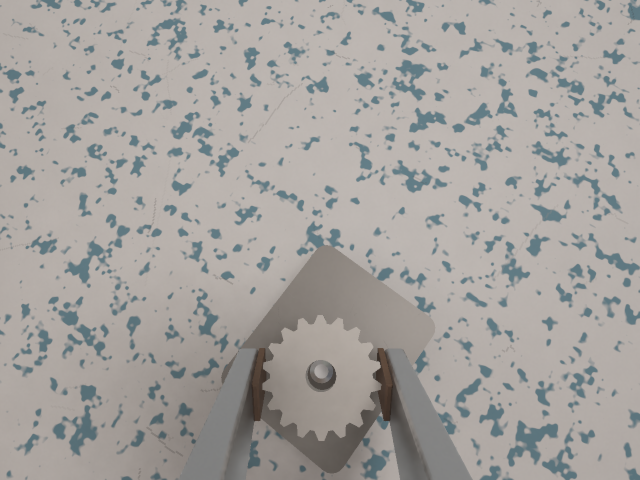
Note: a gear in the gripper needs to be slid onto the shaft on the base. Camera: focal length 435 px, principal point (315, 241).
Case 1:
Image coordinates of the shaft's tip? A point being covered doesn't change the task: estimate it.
(321, 371)

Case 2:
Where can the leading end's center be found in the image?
(322, 374)

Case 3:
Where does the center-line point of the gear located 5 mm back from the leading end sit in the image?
(321, 375)

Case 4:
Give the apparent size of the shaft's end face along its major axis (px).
14

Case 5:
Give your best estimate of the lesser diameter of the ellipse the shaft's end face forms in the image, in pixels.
14

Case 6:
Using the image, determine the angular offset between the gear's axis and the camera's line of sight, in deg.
4

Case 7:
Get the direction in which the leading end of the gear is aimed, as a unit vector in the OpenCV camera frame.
[0.07, 0.24, 0.97]

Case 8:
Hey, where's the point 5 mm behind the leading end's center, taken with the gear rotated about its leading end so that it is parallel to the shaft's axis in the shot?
(321, 375)

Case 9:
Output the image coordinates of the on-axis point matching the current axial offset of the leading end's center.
(321, 372)

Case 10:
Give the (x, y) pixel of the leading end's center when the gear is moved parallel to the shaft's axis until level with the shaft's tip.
(322, 373)

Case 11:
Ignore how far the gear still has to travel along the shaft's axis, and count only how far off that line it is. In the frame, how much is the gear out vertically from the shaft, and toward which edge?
1 mm, toward the bottom edge

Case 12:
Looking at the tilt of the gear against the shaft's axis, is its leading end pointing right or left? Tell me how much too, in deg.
2° right

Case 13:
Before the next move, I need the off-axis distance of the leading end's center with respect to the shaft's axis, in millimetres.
1
